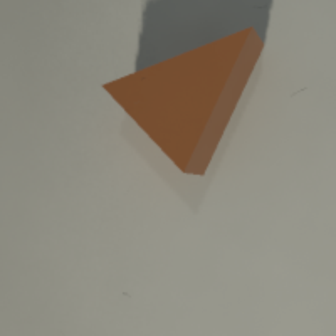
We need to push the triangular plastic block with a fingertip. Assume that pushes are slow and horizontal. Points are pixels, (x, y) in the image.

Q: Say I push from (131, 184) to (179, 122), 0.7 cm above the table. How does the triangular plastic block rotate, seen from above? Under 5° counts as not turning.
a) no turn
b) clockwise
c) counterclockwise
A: a
